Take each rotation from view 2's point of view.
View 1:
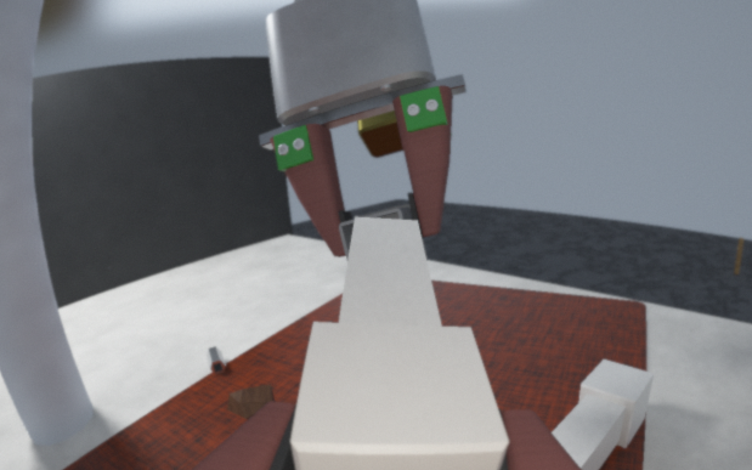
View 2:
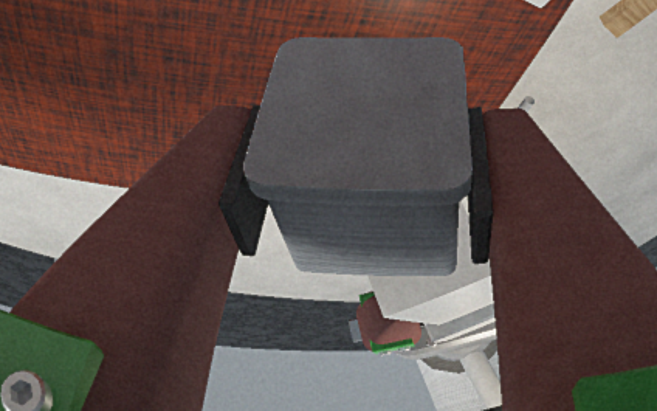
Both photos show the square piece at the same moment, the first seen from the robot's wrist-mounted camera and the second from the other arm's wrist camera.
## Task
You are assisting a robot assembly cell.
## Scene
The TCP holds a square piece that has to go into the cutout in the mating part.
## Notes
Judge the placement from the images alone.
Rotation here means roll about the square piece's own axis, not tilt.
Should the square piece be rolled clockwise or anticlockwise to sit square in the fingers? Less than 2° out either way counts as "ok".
clockwise
